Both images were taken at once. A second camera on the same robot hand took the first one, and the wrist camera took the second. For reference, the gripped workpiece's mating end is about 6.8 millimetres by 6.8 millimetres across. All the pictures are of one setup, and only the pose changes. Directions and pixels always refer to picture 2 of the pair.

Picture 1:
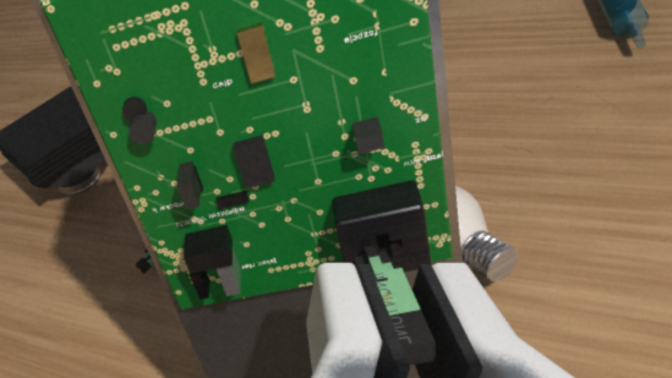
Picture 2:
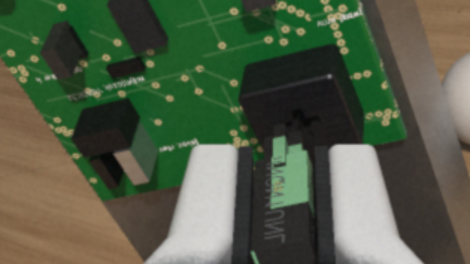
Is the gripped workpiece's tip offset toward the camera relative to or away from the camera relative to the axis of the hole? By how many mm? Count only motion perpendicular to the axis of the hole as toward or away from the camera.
2.1 mm away
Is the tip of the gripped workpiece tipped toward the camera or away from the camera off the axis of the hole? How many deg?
6 degrees away
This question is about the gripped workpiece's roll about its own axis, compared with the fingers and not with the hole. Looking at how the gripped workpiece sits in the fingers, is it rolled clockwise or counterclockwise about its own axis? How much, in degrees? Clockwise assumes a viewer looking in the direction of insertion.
15 degrees counterclockwise
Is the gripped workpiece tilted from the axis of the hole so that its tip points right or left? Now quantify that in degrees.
5 degrees left
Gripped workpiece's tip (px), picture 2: [284, 138]
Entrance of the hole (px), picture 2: [301, 124]
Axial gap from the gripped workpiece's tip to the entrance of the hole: 1.8 mm

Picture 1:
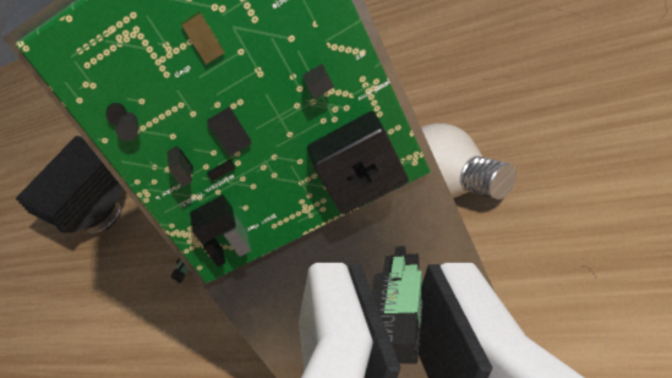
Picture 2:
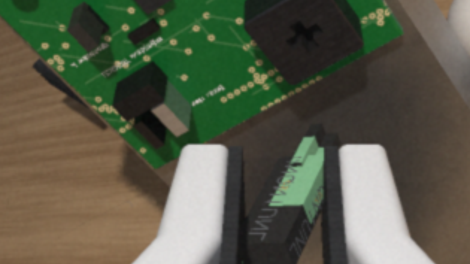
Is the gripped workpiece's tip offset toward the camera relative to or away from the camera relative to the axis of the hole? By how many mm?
3.1 mm away
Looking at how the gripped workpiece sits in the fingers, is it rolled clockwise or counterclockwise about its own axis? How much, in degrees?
20 degrees counterclockwise
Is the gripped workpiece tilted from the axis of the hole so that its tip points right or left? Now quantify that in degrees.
20 degrees right
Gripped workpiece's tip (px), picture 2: [322, 138]
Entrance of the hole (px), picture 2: [304, 36]
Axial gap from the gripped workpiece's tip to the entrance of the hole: 28.7 mm

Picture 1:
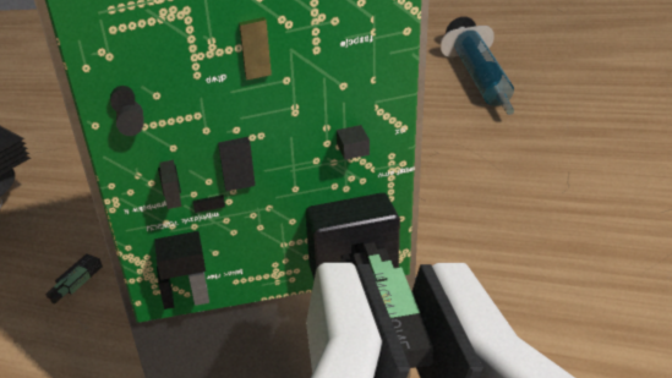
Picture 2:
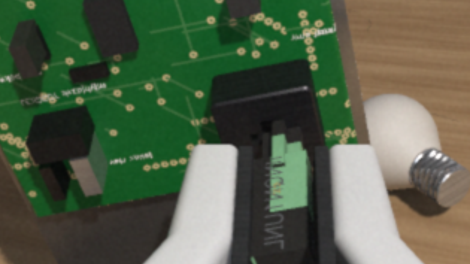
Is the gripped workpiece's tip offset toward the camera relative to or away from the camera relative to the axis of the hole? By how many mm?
1.2 mm toward
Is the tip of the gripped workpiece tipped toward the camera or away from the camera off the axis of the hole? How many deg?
4 degrees toward
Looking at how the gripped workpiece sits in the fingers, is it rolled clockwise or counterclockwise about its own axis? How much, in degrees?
14 degrees counterclockwise
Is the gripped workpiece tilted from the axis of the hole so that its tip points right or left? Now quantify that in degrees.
2 degrees right
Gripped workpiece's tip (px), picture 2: [282, 134]
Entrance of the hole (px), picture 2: [270, 137]
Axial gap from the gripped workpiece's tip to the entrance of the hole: 0.9 mm
